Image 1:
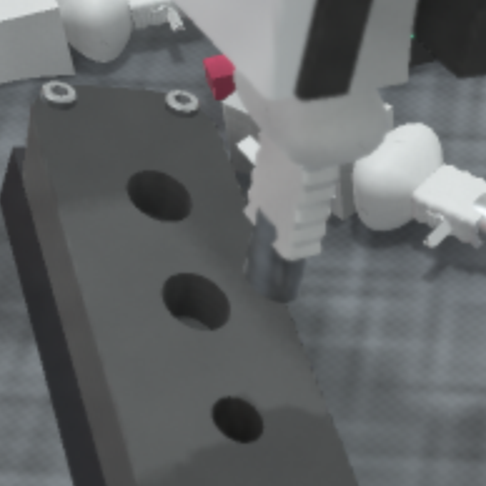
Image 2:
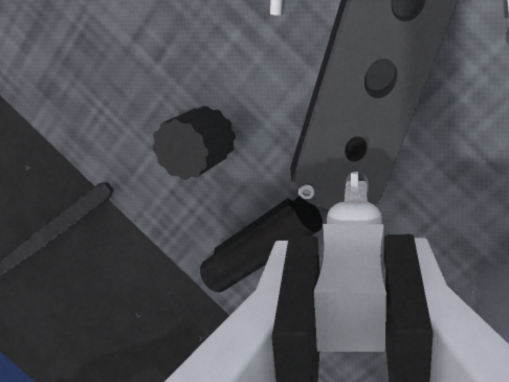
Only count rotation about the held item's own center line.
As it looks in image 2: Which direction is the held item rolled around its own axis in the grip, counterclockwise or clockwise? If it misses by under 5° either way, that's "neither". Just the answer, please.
neither
